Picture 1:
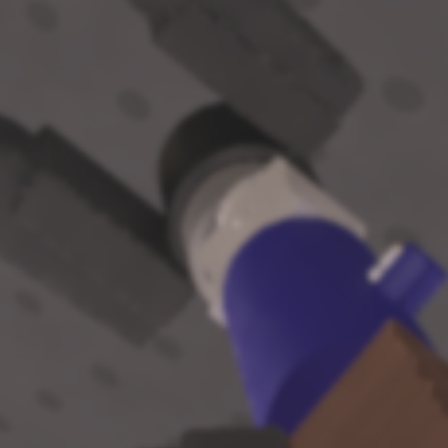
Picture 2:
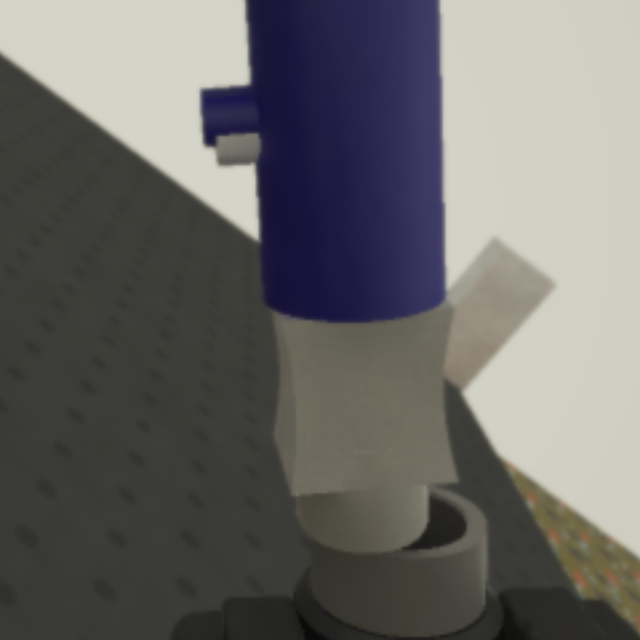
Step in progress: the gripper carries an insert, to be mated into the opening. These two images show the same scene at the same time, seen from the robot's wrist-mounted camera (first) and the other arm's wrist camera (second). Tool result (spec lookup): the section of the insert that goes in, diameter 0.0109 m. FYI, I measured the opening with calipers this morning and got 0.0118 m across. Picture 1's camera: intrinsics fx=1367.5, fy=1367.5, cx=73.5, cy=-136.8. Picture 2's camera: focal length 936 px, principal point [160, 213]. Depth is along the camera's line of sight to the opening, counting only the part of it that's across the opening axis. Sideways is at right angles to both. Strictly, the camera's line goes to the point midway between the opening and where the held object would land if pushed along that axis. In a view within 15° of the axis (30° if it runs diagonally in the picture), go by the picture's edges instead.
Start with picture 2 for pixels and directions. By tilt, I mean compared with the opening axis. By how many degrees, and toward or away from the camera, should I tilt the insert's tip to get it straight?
4 degrees, toward the camera.
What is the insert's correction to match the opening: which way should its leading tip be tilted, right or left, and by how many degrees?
Left, 2 degrees
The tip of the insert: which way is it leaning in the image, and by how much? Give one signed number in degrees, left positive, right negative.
-2°
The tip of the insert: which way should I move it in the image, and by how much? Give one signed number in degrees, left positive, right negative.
2°
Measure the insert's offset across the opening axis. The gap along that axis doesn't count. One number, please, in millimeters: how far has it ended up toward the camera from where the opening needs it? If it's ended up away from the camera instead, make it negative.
+3 mm
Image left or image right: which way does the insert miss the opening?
Image left
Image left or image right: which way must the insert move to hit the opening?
Image right
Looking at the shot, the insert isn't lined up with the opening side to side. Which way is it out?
Left
